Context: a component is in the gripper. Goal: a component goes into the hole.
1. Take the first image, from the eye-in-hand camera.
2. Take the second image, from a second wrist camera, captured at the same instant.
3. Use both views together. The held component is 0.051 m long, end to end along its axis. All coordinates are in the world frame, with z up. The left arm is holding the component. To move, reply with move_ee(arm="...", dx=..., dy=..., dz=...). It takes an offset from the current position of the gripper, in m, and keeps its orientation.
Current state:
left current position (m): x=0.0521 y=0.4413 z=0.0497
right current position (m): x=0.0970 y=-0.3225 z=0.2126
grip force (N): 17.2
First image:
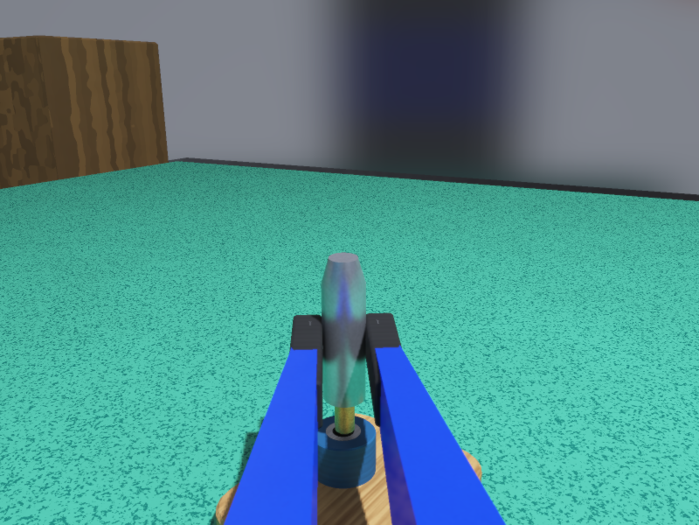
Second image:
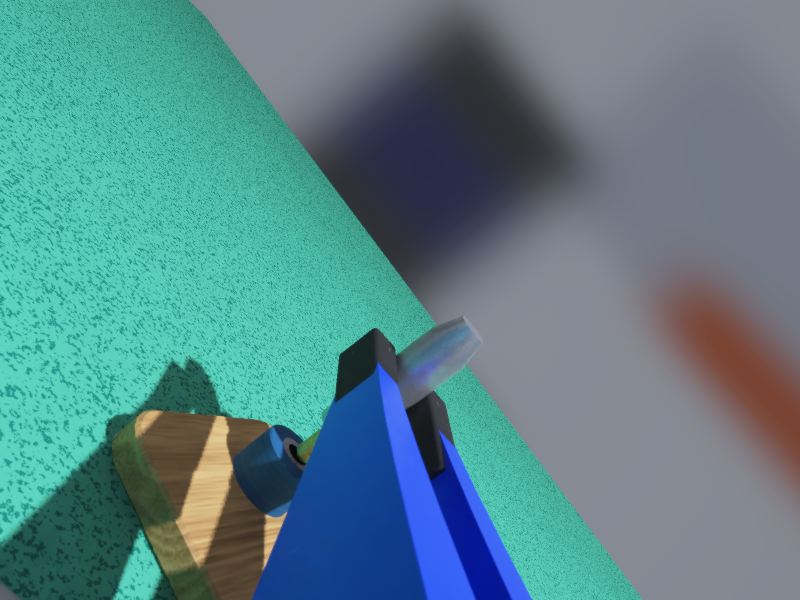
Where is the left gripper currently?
x=0.0521 y=0.4413 z=0.0497
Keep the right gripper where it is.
move_ee(arm="right", dx=0.0000, dy=0.0000, dz=0.0000)
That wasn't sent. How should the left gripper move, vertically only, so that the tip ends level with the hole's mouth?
move_ee(arm="left", dx=0.0000, dy=0.0000, dz=-0.0013)
